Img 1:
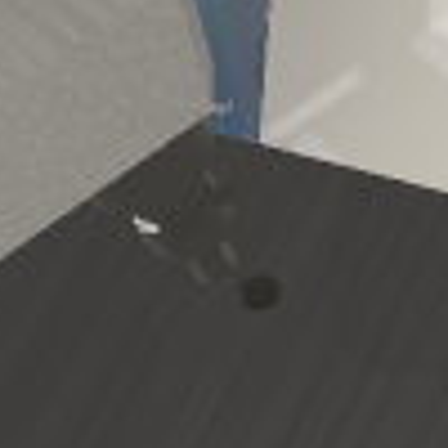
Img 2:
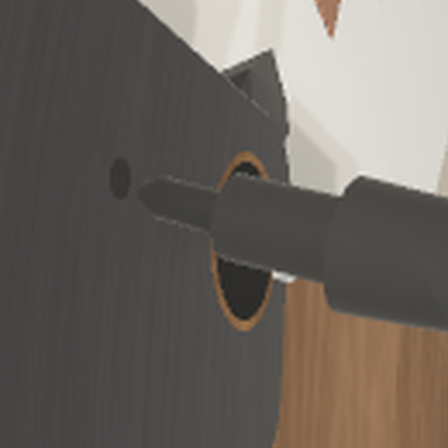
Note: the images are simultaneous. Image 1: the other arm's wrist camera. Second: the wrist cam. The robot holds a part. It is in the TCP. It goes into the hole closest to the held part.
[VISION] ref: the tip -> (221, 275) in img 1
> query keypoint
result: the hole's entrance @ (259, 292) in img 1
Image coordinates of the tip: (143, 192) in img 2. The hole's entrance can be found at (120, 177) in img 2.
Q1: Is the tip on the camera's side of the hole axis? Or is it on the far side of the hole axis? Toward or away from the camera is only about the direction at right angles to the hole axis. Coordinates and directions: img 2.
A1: Camera's side
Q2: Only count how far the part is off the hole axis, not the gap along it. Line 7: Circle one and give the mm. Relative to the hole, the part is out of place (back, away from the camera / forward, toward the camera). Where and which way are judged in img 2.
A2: Forward, toward the camera, 2.5 mm
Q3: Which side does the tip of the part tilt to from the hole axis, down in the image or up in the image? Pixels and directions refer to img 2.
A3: Up
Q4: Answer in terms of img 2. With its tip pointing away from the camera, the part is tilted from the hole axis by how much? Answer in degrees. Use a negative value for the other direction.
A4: 4
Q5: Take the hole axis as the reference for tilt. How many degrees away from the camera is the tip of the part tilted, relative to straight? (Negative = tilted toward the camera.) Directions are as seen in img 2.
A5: 4°
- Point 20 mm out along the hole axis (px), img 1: (214, 135)
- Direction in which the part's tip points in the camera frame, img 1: [0.13, 0.36, 0.93]
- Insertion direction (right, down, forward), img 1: [0.03, 0.50, 0.86]
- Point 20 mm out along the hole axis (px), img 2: (336, 187)
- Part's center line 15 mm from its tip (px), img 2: (302, 233)
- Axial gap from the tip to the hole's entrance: 3.6 mm
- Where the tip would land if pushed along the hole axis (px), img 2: (106, 190)
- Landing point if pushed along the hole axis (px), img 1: (229, 300)
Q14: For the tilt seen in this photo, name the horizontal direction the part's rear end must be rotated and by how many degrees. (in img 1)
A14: Right, 8°
